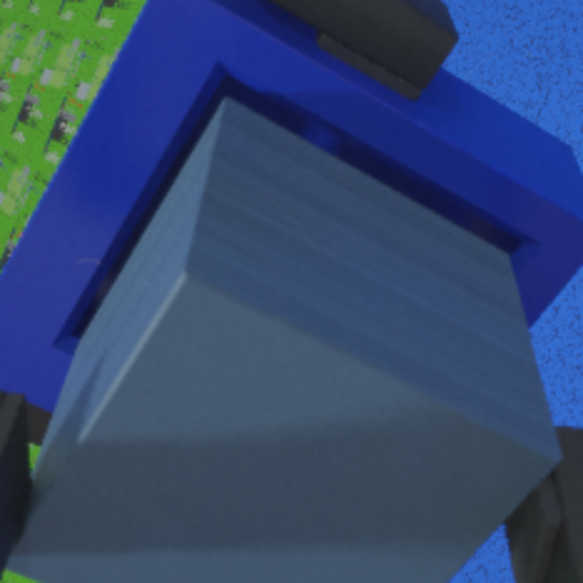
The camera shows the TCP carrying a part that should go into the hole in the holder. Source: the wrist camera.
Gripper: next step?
It's lined up and straight, so slide it straight in.
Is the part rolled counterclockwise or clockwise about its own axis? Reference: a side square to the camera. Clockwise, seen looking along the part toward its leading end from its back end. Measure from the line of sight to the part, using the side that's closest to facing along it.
Clockwise
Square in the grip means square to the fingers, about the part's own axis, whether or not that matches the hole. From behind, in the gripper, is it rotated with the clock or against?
with
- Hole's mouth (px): (292, 296)
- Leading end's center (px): (290, 297)
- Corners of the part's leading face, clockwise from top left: (226, 94), (508, 252), (342, 462), (79, 341)
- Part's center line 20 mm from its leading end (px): (284, 372)
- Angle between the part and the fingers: 0 deg
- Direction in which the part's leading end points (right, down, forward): [-0.04, -0.52, 0.86]
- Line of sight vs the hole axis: 32 deg
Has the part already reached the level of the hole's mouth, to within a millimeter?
Yes
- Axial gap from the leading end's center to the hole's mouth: 0 mm
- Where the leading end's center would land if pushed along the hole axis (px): (290, 297)
